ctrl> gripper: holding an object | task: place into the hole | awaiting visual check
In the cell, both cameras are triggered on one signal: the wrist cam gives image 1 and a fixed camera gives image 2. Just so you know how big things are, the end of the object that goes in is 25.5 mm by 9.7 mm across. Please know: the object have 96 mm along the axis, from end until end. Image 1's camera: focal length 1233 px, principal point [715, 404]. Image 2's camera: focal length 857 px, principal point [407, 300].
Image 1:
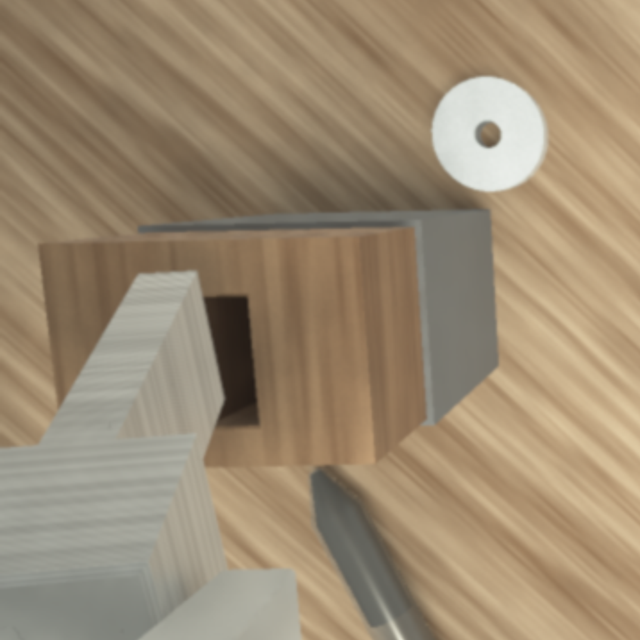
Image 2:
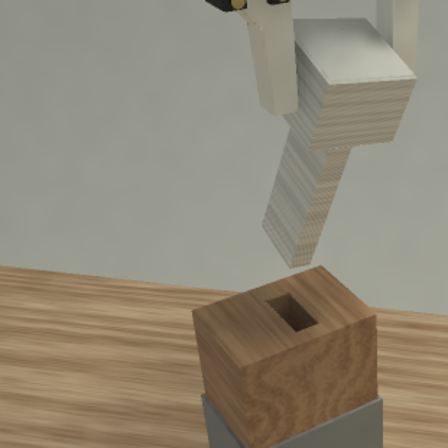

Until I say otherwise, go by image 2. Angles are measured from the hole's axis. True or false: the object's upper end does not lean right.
false
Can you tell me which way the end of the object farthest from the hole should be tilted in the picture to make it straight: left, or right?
Left
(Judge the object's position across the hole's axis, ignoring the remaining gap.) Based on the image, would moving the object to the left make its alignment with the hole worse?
Yes
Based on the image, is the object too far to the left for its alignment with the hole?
Yes
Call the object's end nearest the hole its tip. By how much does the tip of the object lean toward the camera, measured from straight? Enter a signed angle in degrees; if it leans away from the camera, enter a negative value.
-13°
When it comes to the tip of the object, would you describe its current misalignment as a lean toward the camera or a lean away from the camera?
Away
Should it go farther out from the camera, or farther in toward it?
Farther in toward the camera, 9.2 mm.
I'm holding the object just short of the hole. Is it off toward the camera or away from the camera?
It's off away from the camera.
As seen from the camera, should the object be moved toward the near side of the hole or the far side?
near
